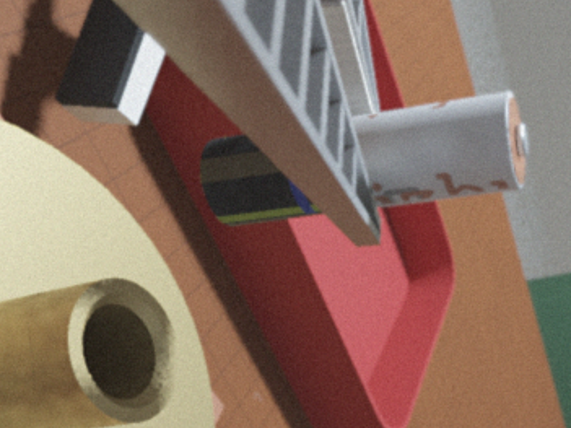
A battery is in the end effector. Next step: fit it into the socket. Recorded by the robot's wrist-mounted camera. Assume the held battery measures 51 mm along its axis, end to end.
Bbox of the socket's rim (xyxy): [90, 302, 163, 398]
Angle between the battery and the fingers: 81°
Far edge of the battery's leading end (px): (244, 182)
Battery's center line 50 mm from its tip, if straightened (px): (510, 112)
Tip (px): (223, 183)
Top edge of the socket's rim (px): (114, 303)
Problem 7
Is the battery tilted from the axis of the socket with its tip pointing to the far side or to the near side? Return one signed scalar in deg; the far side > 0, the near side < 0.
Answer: -3
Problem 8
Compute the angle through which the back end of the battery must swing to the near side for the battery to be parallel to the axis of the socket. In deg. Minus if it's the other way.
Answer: 3
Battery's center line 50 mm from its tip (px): (517, 141)
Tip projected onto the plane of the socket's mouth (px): (153, 200)
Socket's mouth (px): (129, 350)
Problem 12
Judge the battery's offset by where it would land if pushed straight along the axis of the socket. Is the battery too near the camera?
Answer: No
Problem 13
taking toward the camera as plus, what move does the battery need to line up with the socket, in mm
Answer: +16.3 mm
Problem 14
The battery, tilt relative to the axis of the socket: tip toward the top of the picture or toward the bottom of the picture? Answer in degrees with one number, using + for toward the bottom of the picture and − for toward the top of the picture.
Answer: -5
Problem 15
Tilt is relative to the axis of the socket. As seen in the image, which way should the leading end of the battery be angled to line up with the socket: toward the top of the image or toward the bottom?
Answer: bottom
